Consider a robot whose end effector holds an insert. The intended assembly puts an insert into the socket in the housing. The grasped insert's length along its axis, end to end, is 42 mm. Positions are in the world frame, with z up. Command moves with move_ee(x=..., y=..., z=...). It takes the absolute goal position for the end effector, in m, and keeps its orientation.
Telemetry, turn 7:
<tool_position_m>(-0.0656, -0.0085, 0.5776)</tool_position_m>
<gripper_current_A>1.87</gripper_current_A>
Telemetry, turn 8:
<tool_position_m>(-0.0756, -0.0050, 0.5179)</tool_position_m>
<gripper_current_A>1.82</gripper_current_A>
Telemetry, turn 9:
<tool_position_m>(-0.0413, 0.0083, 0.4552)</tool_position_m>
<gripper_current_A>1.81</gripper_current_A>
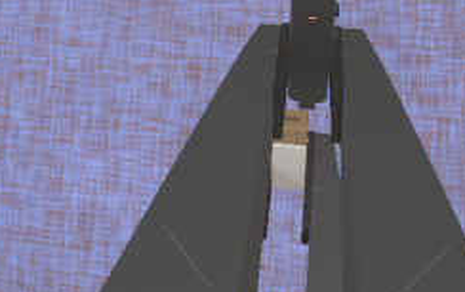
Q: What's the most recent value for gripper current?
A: 1.81 A
